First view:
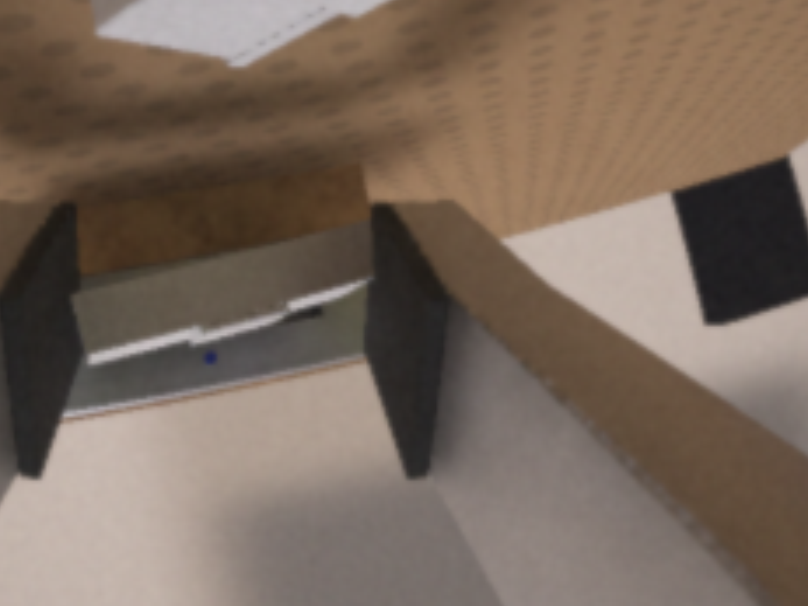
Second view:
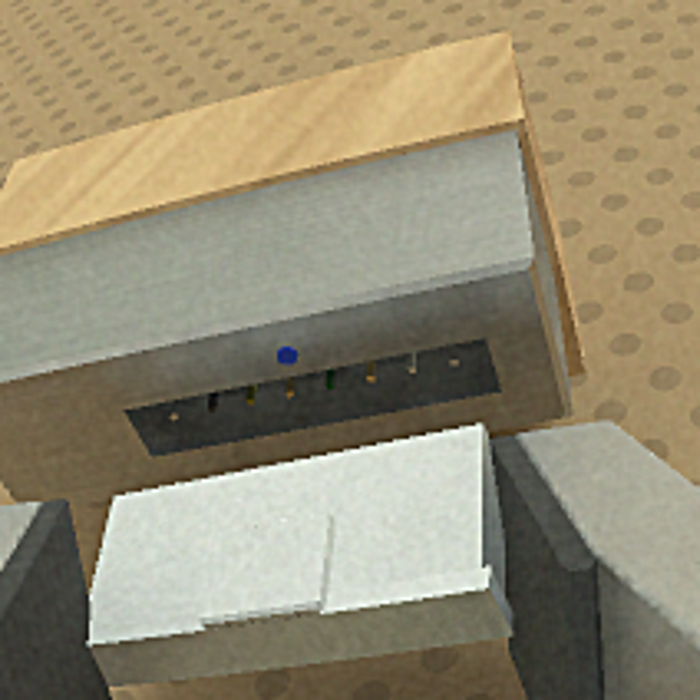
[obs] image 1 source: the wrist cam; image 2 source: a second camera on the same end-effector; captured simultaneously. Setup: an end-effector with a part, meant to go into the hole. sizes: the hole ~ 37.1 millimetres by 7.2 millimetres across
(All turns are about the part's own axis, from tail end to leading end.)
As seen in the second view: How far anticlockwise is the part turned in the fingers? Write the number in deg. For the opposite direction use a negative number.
+16.6
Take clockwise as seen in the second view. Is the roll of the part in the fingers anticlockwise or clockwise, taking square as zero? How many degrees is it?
Anticlockwise, 16.6 deg
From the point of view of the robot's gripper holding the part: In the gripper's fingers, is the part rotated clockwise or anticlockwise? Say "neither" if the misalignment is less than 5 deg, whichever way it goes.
Anticlockwise
